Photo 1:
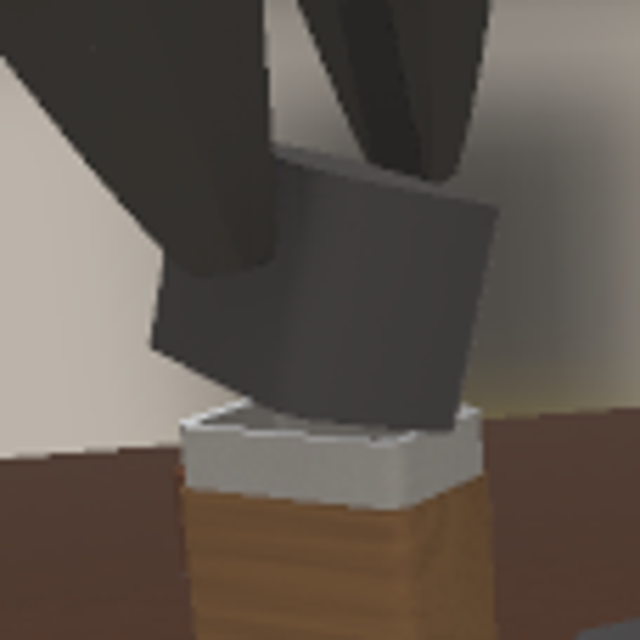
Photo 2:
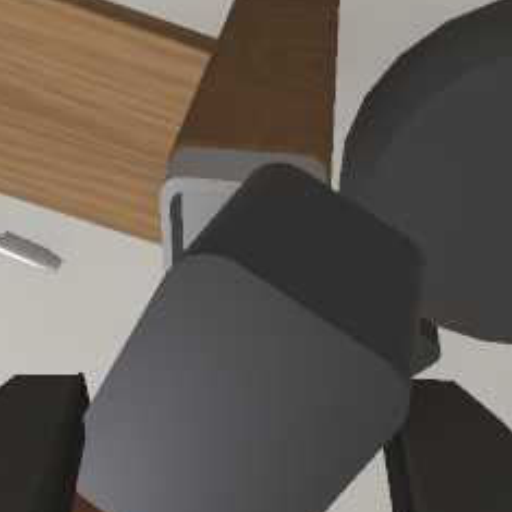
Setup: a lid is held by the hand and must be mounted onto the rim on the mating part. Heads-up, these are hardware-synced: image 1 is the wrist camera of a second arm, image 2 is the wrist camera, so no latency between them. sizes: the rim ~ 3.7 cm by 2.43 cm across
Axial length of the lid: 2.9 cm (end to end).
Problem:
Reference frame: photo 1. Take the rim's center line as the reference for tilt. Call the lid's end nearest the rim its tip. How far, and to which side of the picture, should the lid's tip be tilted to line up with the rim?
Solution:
15° to the right
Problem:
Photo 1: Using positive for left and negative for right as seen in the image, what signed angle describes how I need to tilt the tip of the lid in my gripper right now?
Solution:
-15°
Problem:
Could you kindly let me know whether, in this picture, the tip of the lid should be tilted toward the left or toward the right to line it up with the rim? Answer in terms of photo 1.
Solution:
The tip should be tilted toward the right.
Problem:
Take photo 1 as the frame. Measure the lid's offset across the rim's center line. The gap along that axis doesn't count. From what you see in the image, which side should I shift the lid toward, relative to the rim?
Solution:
The right
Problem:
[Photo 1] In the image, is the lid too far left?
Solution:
Yes
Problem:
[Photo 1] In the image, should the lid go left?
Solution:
No
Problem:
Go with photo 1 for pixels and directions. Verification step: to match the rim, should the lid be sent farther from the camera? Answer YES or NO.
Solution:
YES
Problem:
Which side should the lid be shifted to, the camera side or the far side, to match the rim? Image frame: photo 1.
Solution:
The far side, 6 mm.
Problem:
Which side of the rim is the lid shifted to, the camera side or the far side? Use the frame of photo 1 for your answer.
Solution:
The camera side, 6 mm.
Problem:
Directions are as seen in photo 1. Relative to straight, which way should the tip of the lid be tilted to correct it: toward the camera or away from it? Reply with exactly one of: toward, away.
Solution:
away
